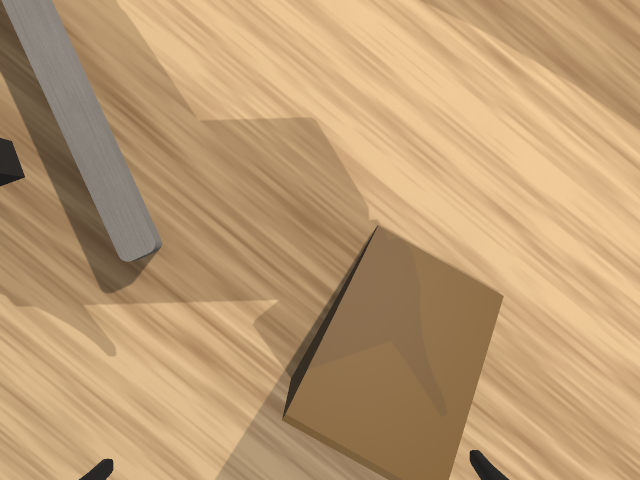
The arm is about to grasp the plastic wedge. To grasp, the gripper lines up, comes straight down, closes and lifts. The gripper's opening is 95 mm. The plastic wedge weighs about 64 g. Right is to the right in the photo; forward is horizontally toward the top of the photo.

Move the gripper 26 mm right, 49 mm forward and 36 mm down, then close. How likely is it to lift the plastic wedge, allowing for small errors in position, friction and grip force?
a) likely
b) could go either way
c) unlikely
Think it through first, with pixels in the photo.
Open fingertips: [231, 271] and [521, 263]
Their height above the table: 11 mm
Way in: clear.
The fingers overlap it by 4 mm from their tips.
They meet a corner or a slope.
That's too steep for friction to hold.
Answer: c
